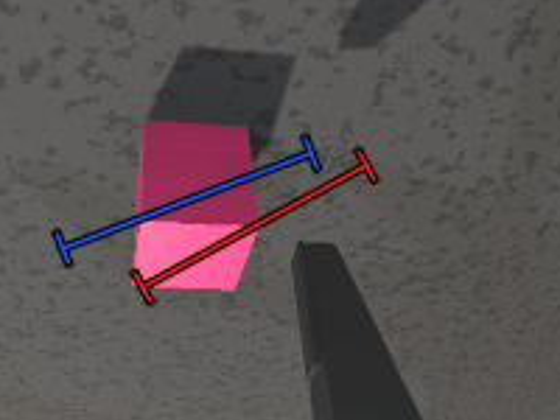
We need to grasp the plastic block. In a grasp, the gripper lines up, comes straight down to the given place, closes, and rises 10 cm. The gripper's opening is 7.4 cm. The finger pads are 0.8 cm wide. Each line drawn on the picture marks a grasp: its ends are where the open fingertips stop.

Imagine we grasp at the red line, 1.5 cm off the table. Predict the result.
It slips out as the fingers close.
